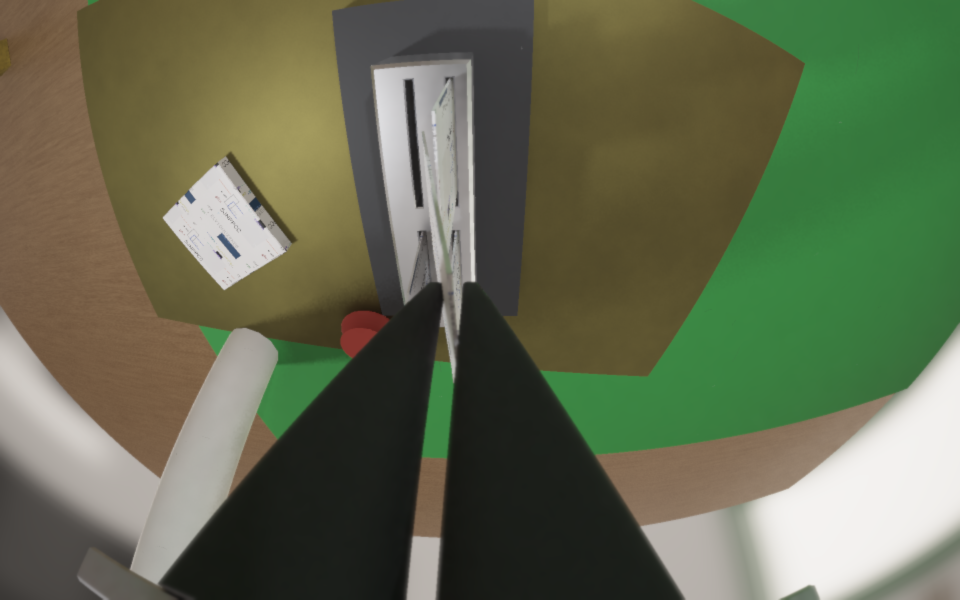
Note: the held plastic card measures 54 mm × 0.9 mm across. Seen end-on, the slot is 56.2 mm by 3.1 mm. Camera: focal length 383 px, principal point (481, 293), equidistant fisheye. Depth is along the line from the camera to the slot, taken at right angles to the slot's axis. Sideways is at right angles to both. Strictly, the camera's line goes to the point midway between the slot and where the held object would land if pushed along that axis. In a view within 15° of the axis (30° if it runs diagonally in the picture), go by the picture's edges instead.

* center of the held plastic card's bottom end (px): (429, 198)
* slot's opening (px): (413, 147)
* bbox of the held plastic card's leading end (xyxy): [421, 134, 435, 253]
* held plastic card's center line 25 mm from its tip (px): (434, 230)
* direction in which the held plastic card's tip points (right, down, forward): [-0.18, -0.63, 0.75]
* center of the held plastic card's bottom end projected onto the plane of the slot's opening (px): (433, 181)
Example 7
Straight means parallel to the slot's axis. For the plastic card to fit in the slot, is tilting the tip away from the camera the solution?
No
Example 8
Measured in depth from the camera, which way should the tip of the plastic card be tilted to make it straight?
Toward the camera
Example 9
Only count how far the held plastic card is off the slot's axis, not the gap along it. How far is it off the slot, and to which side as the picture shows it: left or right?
12.8 mm to the right
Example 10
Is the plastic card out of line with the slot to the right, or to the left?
right
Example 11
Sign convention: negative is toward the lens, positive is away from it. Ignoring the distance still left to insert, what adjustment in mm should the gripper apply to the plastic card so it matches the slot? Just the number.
-11.5
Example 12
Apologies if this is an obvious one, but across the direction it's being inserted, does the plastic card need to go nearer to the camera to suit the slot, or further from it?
nearer
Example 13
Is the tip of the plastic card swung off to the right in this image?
No.
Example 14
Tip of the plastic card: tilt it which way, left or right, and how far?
9° to the right
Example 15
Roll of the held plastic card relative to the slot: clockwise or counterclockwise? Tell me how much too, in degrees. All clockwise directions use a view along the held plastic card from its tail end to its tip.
1° counterclockwise
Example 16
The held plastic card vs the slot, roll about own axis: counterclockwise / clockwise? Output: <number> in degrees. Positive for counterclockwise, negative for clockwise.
1
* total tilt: 11°
